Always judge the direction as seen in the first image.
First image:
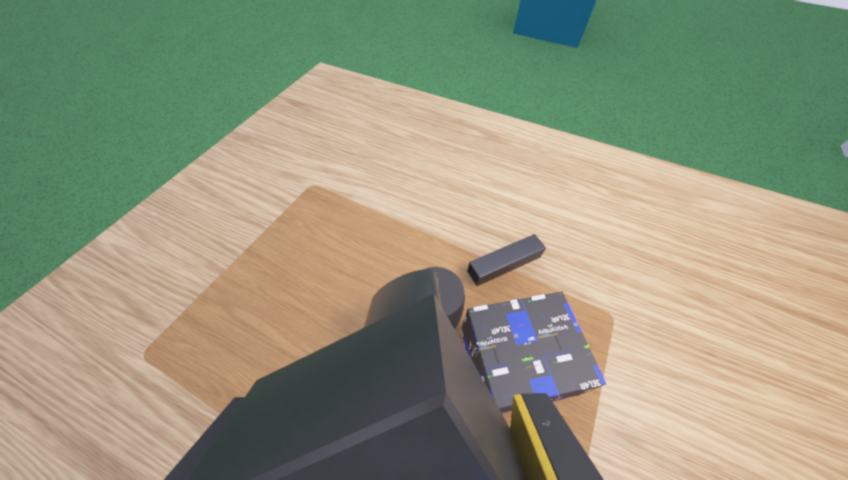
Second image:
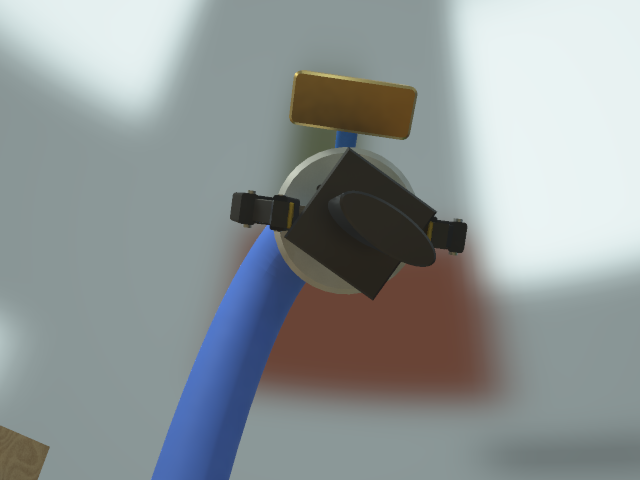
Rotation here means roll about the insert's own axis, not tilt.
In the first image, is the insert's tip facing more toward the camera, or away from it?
Away
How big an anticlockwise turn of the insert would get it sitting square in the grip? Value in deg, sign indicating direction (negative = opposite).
-28
